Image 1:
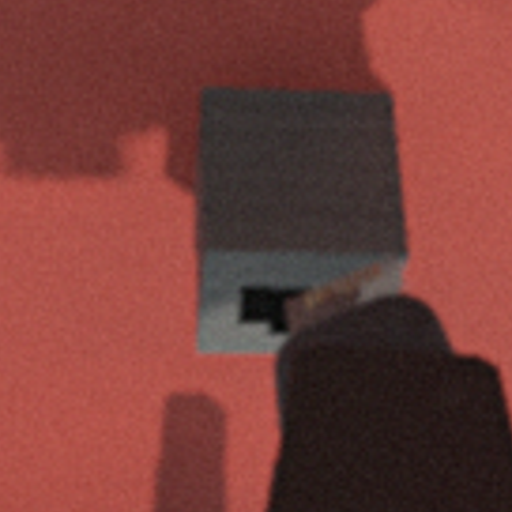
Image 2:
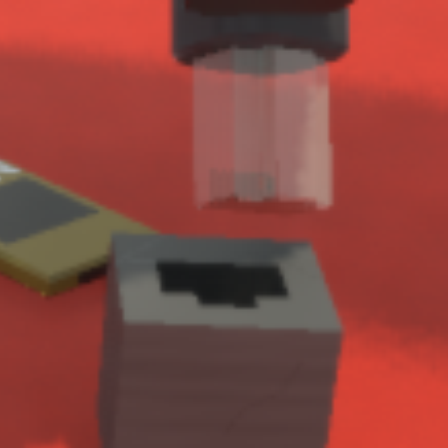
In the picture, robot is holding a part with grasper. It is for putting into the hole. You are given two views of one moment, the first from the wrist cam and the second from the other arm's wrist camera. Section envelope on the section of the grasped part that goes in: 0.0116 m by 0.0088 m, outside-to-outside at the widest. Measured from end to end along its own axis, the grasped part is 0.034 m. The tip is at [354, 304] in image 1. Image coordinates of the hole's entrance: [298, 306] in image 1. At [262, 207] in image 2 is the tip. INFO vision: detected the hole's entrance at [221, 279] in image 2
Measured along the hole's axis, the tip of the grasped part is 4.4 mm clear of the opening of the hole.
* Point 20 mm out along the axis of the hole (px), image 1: [309, 483]
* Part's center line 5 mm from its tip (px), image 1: [359, 326]
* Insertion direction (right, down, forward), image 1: [-0.07, -0.87, 0.49]
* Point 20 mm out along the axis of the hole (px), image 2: [243, 83]
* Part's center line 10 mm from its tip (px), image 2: [260, 107]
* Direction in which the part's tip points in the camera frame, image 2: [-0.01, 0.99, -0.15]
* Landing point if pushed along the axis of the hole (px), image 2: [258, 248]
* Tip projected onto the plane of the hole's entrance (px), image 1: [351, 266]

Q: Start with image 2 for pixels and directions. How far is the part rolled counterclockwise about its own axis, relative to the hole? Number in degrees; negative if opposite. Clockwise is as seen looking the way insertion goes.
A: 28.1

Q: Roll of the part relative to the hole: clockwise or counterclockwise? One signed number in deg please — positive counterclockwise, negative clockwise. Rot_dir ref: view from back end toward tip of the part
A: 28.1

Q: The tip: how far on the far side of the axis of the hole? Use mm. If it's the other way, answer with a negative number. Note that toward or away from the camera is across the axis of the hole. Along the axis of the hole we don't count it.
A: 8.1

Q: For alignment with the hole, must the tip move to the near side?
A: Yes

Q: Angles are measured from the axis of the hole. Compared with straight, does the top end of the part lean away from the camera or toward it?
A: away

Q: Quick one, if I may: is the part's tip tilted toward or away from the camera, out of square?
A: Toward

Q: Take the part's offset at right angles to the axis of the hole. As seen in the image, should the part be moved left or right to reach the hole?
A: Left

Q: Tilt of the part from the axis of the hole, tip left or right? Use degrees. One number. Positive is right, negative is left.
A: 7.4

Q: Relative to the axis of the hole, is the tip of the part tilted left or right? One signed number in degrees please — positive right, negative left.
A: 7.4

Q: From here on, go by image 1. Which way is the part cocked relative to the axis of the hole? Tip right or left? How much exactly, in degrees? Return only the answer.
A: 2.5 deg left
